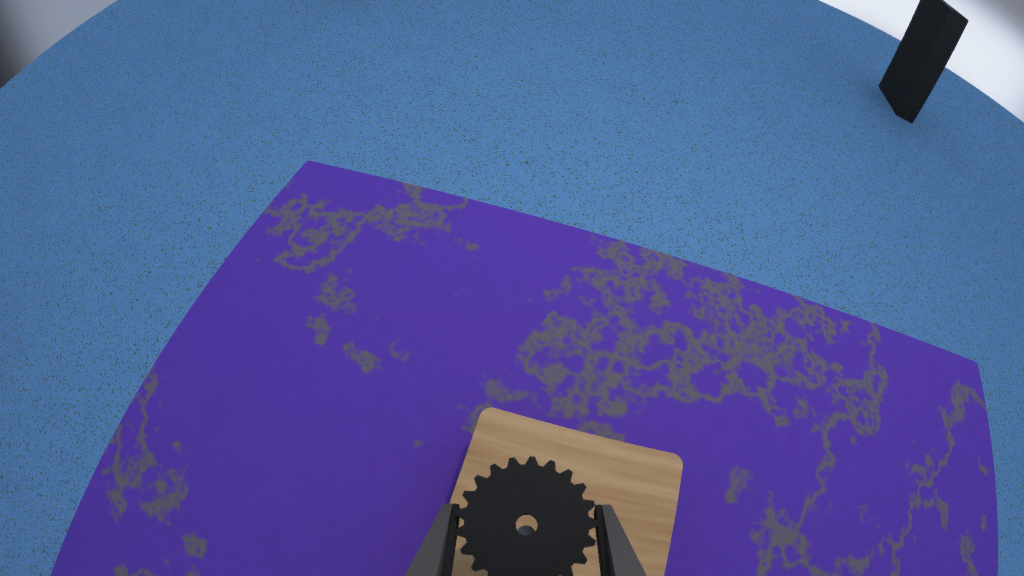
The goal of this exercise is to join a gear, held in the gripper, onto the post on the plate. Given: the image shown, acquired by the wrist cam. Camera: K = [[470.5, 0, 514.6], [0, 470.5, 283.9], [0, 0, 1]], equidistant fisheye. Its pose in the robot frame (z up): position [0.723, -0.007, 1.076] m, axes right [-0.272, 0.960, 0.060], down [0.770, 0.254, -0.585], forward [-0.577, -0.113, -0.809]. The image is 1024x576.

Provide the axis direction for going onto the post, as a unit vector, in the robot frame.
[0.00, 0.00, -1.00]
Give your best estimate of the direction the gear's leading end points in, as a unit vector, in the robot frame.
[-0.11, 0.06, -0.99]
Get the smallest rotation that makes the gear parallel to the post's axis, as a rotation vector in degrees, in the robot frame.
[-3, -6, 0]
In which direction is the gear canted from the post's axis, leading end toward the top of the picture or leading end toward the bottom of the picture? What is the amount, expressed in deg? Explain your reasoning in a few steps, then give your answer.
Leading end at (526, 525)
10 mm back along its center line: (526, 524)
If it were straight, that would be at (529, 521)
The difference has a component of 3.1 px toward the bottom of the picture
At about 3.55 px/mm, that's 3.1 / 3.55 = 0.9 mm
Its tail end leans asin(0.9 / 10) = 5° that way, so its leading end points toward the top of the picture
So: up, 5°
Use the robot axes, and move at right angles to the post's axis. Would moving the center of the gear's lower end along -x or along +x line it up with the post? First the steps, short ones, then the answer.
Move right ≈ 0.3 mm, along [-0.27, 0.96, 0.00]
Move toward the bottom of the picture ≈ 2.4 mm, along [0.96, 0.27, 0.00]
x: 0.3 × -0.27 + 2.4 × 0.96 = 2.2 mm
So: +x
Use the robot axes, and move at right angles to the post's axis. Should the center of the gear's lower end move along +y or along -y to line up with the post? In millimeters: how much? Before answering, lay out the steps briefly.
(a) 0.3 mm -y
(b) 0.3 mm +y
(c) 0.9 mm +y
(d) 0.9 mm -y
Move right ≈ 0.3 mm, along [-0.27, 0.96, 0.00]
Move toward the bottom of the picture ≈ 2.4 mm, along [0.96, 0.27, 0.00]
y: 0.3 × 0.96 + 2.4 × 0.27 = 0.9 mm
So: c
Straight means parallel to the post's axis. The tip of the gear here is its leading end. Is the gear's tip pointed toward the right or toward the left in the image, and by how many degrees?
Toward the right, 5°
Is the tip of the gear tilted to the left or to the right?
The tip is tilted to the right.
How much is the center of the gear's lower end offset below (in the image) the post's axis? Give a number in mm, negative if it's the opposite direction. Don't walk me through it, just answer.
-2.4
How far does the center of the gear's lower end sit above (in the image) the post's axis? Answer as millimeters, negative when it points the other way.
2.4
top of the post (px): (526, 534)
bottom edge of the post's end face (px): (526, 544)
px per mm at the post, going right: 3.3
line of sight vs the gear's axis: 1°
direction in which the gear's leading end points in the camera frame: [0.02, 0.51, 0.86]
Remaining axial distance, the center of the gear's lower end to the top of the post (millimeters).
Unclear from nearly end-on: about 0 to 13 mm. A side view would help.
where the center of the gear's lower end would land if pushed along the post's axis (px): (525, 527)
